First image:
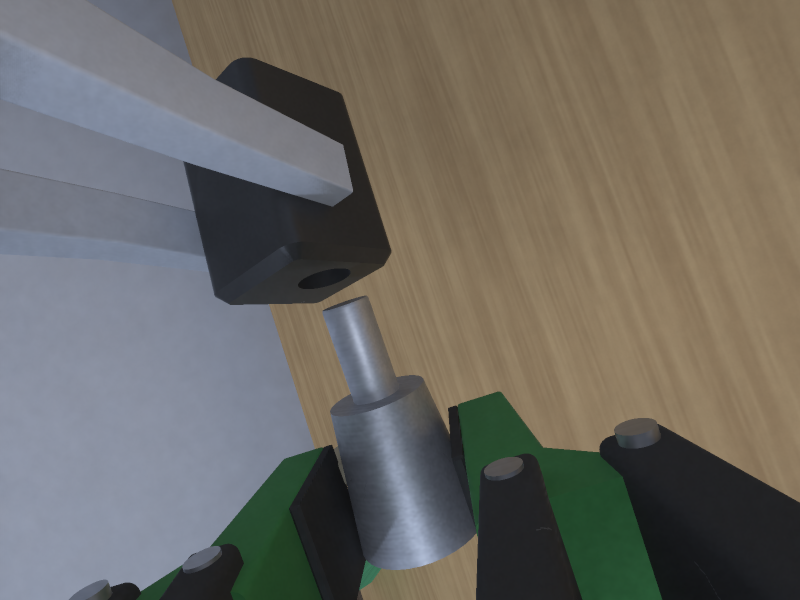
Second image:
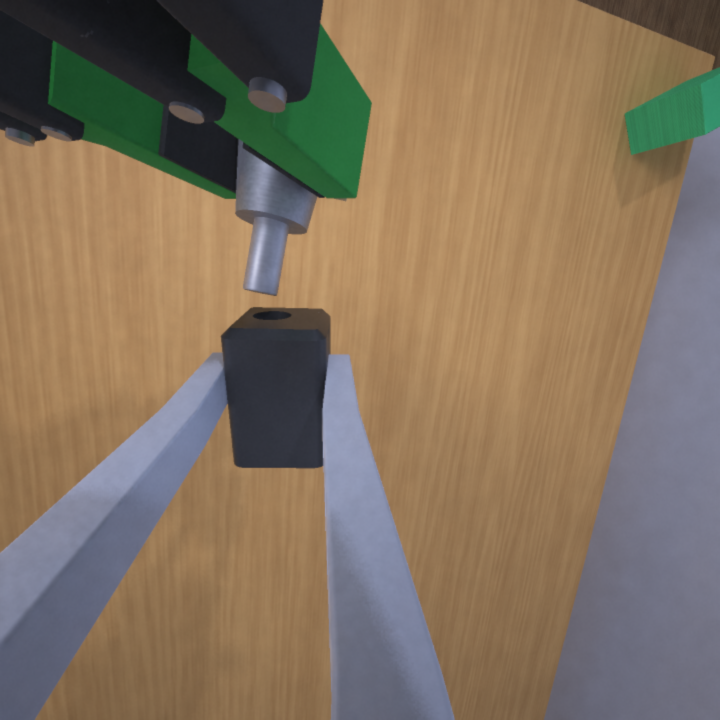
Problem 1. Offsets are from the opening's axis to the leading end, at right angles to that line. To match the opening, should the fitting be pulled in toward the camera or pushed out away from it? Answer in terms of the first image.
Pushed out
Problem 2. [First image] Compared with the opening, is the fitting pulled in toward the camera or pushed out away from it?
Pulled in
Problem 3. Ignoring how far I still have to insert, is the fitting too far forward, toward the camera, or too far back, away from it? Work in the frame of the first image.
It's too far forward.
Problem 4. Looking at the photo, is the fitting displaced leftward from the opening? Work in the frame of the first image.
No
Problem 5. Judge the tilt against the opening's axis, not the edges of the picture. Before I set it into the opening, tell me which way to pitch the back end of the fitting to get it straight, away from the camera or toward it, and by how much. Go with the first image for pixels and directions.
Toward the camera by 18°
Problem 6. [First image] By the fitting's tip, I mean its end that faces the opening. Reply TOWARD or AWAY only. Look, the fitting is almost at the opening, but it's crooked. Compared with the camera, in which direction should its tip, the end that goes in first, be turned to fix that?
AWAY
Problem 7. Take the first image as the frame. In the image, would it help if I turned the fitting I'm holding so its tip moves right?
Yes
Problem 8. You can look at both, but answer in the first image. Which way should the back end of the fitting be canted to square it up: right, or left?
It should be canted left.
